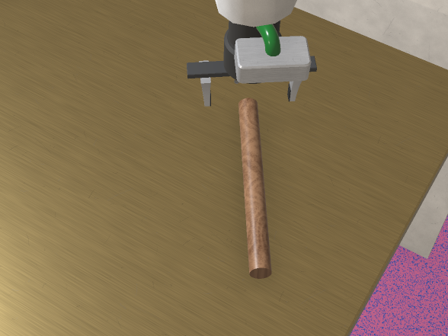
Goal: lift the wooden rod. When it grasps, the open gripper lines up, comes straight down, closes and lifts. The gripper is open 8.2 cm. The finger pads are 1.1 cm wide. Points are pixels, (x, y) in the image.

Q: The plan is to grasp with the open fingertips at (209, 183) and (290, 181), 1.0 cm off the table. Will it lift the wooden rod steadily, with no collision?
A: Yes.
